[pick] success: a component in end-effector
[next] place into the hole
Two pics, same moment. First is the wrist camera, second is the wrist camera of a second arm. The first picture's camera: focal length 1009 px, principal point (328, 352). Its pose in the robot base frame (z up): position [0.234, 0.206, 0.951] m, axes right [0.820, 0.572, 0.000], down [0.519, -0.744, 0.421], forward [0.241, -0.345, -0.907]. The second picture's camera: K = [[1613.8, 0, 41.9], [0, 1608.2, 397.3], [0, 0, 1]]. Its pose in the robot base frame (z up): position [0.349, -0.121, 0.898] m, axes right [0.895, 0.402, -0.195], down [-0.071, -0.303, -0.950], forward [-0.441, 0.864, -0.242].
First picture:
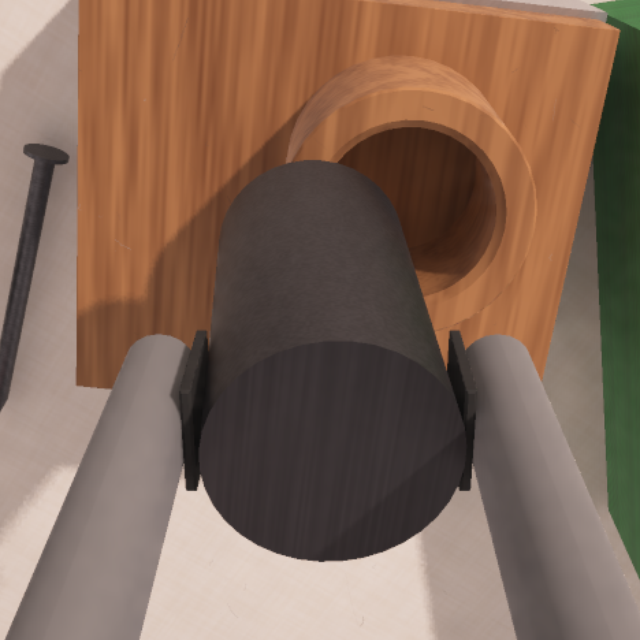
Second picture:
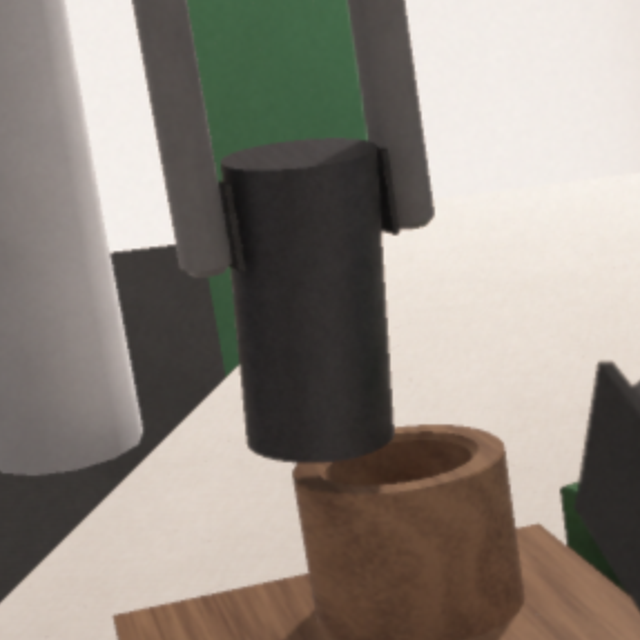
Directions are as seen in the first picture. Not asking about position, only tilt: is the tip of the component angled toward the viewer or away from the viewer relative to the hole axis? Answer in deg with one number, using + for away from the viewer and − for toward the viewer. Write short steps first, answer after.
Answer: If it were straight, the component would be seen about 19° from end-on
It's seen about 23° from end-on
Its tail end leans 23 - 19 = 4° away from the viewer, so its tip points toward the viewer
Answer: -4
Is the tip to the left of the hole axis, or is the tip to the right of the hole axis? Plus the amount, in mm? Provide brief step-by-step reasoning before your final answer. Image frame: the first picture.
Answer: Tip at (311, 249), hole at (408, 218)
Gap along the axis ≈ 8.6 mm
Pushed straight in, it lands at (312, 231)
Its miss has a component of 96.7 px to the left
Scale that way ≈ 6.32 px/mm
Offset = 96.7 / 6.32 = 15.3 mm
Answer: left, 15.3 mm
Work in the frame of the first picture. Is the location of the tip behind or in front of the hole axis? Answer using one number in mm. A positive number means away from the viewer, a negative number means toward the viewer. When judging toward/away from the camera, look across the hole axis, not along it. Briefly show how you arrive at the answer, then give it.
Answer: The first picture: tip at (311, 249), hole at (408, 218)
The second picture: tip at (320, 436), hole at (396, 457)
Let g be the gap along the axis, d the offset away from the first picture's camera, and s the offset to the right in the first picture
s ≈ -15.3 mm
In the first picture it looks 0.9 mm out along the axis: 0.31 g + 0.94 d + 0.15 s = 0.9
In the second picture it looks 5.9 mm out along the axis: 0.95 g - 0.28 d + 0.14 s = 5.9
Solving: g = 8.6 mm, d = 0.6 mm
Answer: +0.6
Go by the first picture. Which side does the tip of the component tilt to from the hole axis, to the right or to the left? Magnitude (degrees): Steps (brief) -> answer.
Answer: Tip at (311, 249)
50 mm back along its center line: (331, 433)
If it were straight, that would be at (304, 403)
The difference has a component of 22.7 px to the right
At about 9.34 px/mm, that's 22.7 / 9.34 = 2.4 mm
Its tail end leans asin(2.4 / 50) = 3° that way, so its tip points to the left
Answer: left, 3°
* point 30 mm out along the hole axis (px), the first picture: (424, 287)
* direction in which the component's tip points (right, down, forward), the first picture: [-0.06, -0.49, 0.87]
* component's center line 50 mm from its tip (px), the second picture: (299, 178)
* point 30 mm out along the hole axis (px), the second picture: (374, 309)
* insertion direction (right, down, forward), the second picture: [0.20, 0.95, 0.24]
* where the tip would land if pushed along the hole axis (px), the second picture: (326, 478)
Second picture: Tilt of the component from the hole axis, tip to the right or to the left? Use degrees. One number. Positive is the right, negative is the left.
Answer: -4
